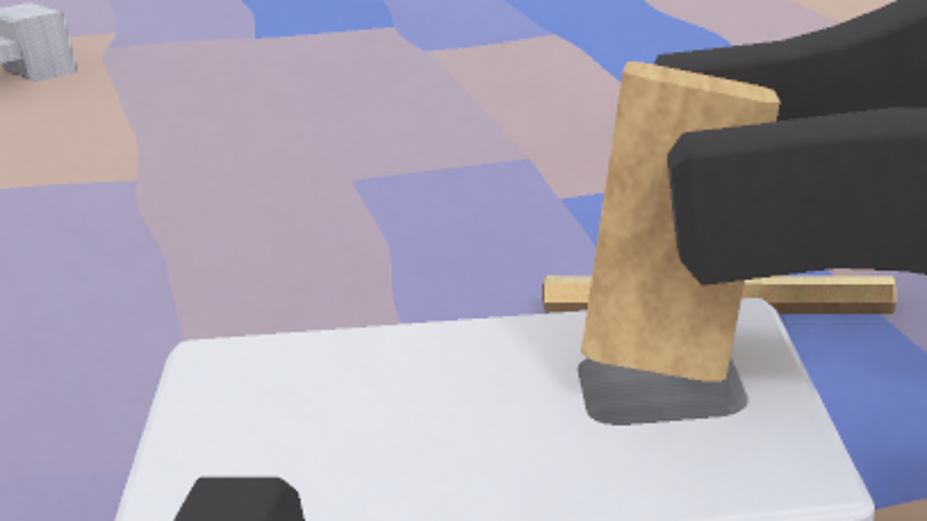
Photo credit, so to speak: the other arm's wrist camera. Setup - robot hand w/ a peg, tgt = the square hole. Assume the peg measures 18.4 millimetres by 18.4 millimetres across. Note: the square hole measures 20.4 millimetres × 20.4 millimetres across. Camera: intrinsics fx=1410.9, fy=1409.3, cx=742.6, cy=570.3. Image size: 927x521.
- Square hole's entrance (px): x=661, y=383
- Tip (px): x=655, y=351
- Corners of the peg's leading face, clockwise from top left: x=589, y=320, x=724, y=345, x=727, y=385, x=578, y=358
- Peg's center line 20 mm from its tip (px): x=682, y=195
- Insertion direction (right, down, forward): [0.00, 0.82, 0.57]
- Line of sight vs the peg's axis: 74°
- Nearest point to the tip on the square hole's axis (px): x=660, y=361
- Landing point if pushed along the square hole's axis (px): x=656, y=373
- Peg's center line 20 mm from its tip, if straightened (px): x=649, y=200

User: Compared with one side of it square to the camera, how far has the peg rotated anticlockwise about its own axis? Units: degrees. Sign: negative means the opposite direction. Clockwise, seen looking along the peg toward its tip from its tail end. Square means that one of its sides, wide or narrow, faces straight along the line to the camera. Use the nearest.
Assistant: 1

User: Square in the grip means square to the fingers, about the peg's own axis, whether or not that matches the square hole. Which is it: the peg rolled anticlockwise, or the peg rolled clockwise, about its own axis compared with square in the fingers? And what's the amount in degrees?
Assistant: 9° clockwise

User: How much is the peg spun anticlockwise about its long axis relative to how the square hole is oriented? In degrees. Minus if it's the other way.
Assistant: -10

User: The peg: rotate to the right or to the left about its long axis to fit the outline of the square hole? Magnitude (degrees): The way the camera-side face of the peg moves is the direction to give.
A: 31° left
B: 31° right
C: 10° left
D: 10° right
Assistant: D

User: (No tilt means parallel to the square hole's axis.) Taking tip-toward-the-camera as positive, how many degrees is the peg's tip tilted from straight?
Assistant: 10 degrees

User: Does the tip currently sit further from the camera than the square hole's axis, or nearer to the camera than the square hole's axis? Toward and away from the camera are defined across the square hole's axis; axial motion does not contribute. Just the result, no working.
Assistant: Further

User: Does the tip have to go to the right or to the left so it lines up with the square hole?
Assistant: Right

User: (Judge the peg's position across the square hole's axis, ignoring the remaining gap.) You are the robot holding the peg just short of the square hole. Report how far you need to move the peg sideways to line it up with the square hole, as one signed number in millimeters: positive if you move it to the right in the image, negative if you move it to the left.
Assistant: +0.6 mm

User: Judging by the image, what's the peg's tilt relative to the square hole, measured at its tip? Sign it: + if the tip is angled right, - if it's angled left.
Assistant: -11°
